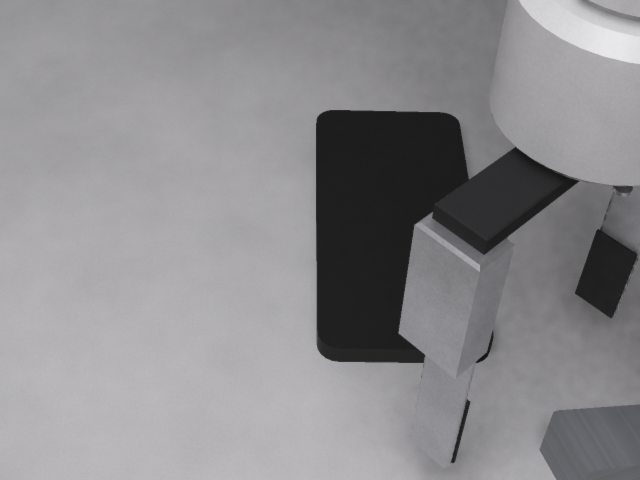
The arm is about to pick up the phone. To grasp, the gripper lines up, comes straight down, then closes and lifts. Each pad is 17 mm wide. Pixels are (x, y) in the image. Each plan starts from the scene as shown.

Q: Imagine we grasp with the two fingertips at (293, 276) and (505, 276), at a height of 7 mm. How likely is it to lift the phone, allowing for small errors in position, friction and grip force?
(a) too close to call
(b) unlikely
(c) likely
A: a

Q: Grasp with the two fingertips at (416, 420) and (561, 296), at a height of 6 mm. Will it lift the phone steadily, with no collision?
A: No.

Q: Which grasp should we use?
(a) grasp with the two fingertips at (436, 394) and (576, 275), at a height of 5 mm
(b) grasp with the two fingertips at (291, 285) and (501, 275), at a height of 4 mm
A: (b)

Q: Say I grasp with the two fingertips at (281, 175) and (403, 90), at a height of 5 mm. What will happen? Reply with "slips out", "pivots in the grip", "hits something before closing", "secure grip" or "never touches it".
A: slips out

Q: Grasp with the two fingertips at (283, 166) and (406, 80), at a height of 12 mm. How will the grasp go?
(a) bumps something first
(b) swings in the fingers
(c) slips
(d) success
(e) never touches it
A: e

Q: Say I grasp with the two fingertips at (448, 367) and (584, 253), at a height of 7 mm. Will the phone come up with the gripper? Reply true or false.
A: false

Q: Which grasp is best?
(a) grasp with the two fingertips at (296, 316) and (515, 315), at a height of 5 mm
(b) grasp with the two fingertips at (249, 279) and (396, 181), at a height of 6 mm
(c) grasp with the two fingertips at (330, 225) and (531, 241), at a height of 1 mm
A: (a)
